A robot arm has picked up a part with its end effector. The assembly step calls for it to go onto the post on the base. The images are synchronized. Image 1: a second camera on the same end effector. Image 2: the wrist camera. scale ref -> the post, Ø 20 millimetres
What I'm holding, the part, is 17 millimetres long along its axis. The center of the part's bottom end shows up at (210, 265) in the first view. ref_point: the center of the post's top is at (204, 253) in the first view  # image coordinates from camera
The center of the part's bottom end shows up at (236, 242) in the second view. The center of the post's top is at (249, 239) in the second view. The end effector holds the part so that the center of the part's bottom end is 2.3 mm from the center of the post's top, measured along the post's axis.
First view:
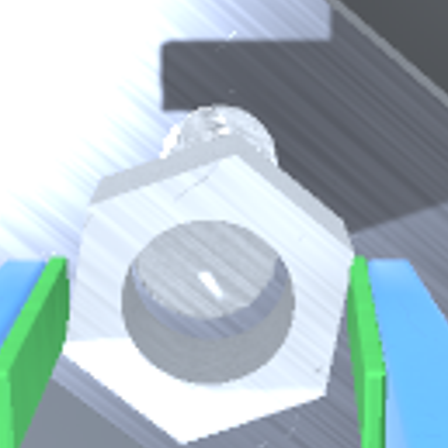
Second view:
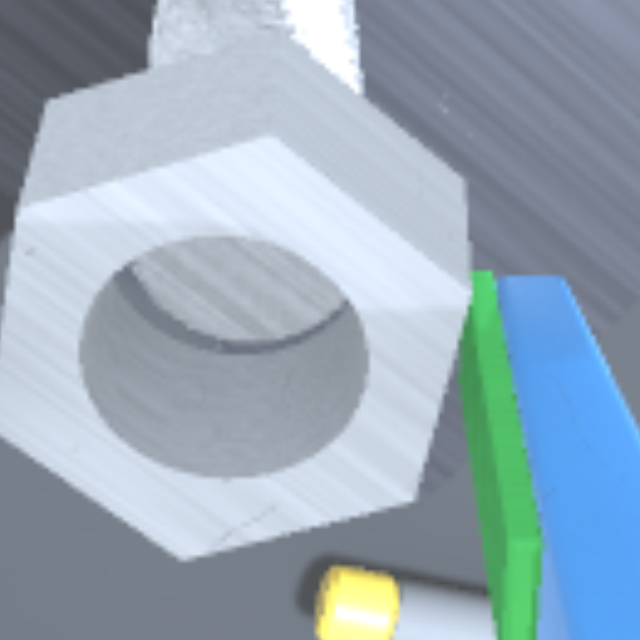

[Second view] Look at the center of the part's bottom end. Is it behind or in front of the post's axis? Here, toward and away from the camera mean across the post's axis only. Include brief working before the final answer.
The second view: leading end at (236, 242), post at (249, 239)
The first view: leading end at (210, 265), post at (204, 253)
Let g be the gap along the axis, d the offset away from the second view's camera, and s the offset to the right in the second view
s ≈ -1.0 mm
In the second view it looks 0.3 mm out along the axis: 0.44 g + 0.9 d + 0.01 s = 0.3
In the first view it looks 1.4 mm out along the axis: 0.32 g - 0.94 d + 0.13 s = 1.4
Solving: g = 2.4 mm, d = -0.8 mm
So: in front

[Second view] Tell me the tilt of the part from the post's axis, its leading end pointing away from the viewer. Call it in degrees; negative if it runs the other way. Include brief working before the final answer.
If it were straight, the part would be seen about 26° from end-on
It's seen about 30° from end-on
Its back end leans 30 - 26 = 4° away from the viewer, so its leading end points toward the viewer
So: -4

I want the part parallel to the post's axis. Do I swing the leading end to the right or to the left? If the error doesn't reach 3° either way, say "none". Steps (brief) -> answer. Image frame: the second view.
Leading end at (236, 242)
10 mm back along its center line: (229, 310)
If it were straight, that would be at (234, 303)
The difference has a component of 4.5 px to the left
At about 13.51 px/mm, that's 4.5 / 13.51 = 0.3 mm
Its back end leans asin(0.3 / 10) = 2° that way, so its leading end points to the right
So: none
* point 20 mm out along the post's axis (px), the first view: (194, 307)
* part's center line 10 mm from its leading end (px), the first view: (209, 286)
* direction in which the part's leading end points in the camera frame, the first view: [-0.04, -0.25, 0.97]
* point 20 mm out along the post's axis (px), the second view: (245, 364)
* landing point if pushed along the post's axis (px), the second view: (237, 229)
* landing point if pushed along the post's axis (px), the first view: (211, 259)

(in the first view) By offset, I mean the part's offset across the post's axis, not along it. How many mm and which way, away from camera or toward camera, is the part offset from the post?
0.7 mm away from the camera.

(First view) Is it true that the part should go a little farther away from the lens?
No
